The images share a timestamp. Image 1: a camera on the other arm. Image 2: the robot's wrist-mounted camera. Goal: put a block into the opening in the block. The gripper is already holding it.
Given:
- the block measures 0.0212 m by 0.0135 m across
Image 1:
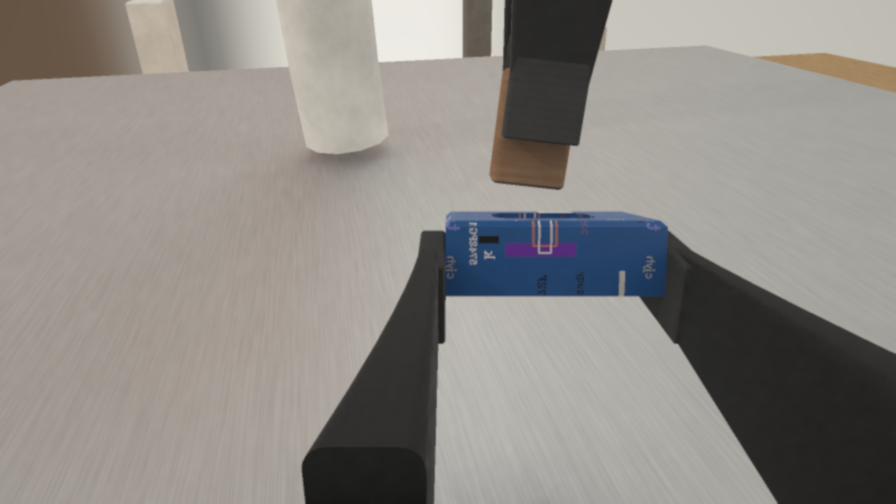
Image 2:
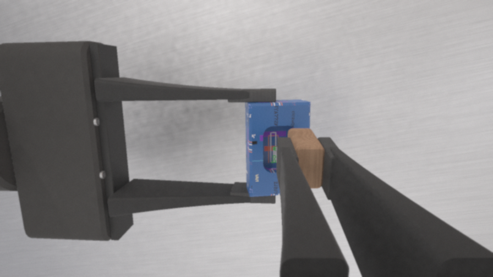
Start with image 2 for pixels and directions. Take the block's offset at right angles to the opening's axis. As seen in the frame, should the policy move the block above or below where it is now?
Below

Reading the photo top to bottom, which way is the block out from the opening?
Toward the top

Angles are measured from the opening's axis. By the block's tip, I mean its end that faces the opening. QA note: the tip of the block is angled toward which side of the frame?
Right

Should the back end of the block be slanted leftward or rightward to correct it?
It should be slanted rightward.

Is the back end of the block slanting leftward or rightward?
It slants leftward.

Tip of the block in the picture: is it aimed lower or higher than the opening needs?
higher

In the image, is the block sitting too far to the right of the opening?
Yes

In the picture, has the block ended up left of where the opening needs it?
No

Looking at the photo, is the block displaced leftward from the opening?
No
